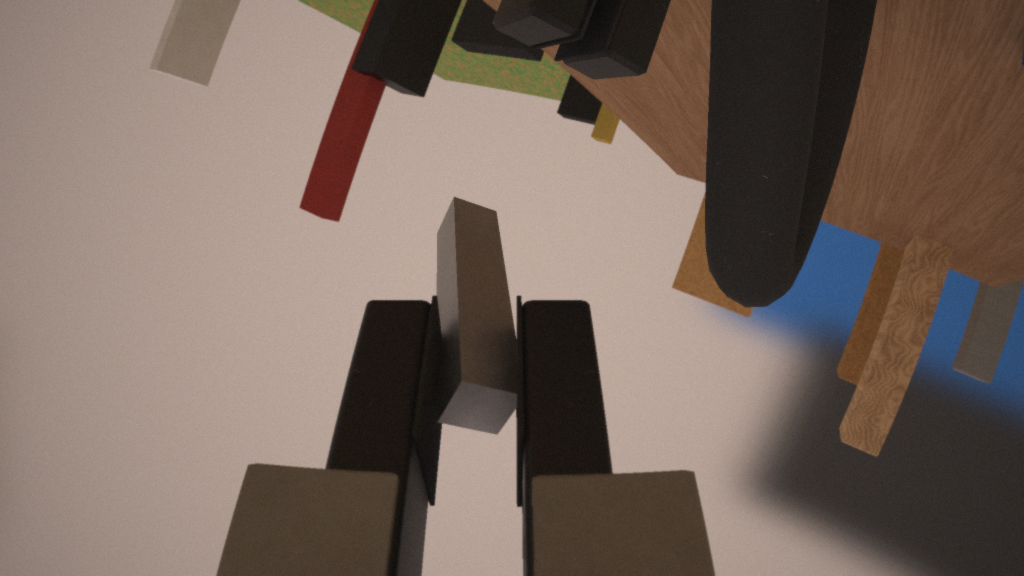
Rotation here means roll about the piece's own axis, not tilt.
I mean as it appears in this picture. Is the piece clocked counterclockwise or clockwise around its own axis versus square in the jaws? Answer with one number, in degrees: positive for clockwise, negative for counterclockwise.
25
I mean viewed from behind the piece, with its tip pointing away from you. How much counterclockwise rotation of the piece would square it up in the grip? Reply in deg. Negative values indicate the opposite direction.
25
